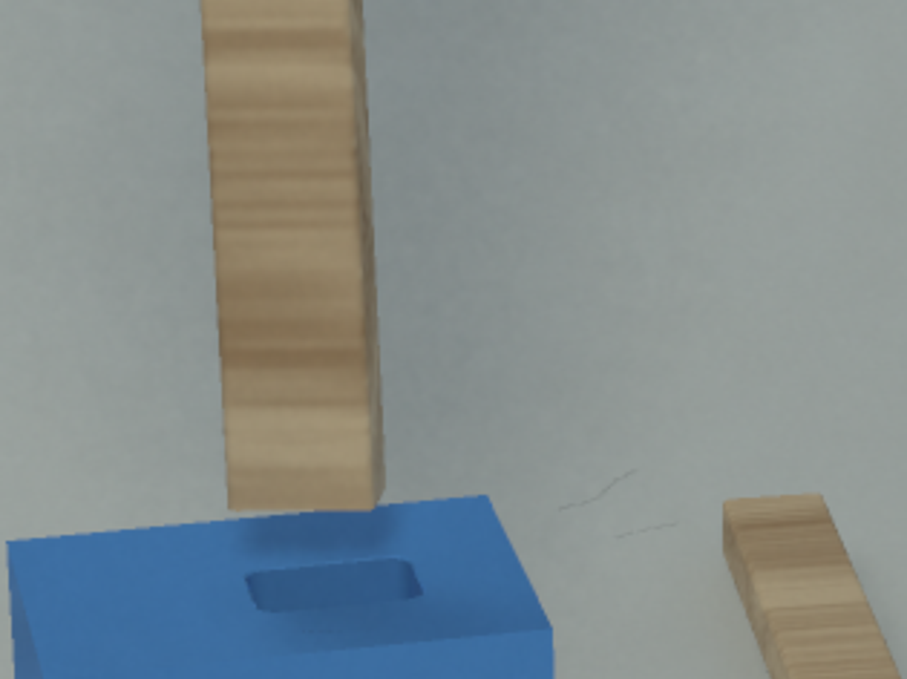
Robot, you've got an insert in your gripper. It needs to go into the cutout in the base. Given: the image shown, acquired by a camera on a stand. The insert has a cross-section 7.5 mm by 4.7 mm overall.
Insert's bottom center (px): (307, 497)
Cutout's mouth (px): (334, 583)
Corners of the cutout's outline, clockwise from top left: (243, 570), (407, 554), (426, 596), (259, 613)
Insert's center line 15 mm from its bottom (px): (292, 208)
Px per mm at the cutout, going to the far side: 7.6
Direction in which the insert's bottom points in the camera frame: [0.04, 0.98, 0.22]
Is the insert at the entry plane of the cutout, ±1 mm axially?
No
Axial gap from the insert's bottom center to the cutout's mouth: 5.4 mm
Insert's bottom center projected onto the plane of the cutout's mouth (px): (311, 597)
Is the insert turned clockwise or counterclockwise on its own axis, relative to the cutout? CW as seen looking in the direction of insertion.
Clockwise
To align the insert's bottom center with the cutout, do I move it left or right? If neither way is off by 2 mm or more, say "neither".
neither
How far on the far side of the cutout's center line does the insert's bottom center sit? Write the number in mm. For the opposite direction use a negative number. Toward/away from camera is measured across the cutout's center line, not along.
-1.7
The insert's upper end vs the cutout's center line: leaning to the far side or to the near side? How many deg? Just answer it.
5° to the far side
